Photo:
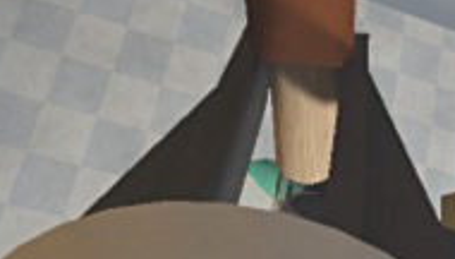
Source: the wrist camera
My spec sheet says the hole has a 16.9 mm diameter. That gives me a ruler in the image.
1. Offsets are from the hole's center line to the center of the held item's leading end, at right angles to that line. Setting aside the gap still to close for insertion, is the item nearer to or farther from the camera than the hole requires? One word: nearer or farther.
farther

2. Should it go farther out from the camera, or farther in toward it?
Farther in toward the camera, 2.8 mm.

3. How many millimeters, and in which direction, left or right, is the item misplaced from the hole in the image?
5.0 mm, left

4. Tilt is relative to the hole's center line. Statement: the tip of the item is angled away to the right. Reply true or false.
true

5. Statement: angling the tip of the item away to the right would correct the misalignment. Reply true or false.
false
